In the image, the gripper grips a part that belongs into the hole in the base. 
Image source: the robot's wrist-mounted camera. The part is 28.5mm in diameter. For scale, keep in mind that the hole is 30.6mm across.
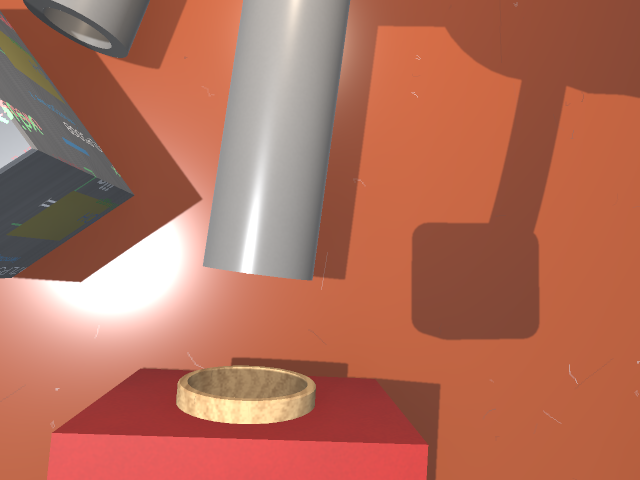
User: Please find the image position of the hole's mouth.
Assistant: (248, 380)
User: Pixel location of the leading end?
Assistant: (258, 273)
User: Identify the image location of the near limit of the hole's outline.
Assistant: (247, 398)
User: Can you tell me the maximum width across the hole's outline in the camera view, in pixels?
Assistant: 120 px
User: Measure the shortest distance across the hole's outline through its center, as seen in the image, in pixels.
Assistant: 31 px
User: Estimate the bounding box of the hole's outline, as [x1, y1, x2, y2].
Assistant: [187, 367, 307, 398]
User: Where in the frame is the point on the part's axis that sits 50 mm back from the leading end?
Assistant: (285, 88)
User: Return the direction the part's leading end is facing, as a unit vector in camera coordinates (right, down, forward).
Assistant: [-0.13, 0.99, -0.07]
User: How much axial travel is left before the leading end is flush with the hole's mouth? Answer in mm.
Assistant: 28 mm
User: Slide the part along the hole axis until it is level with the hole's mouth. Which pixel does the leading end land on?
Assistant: (250, 381)
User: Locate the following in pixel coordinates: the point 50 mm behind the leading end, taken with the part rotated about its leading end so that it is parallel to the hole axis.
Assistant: (273, 87)
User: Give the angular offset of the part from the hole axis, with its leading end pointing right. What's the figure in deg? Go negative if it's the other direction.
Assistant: -4
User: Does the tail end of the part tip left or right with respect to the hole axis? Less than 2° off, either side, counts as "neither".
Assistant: Right
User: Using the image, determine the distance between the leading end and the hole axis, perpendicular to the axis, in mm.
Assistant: 1 mm
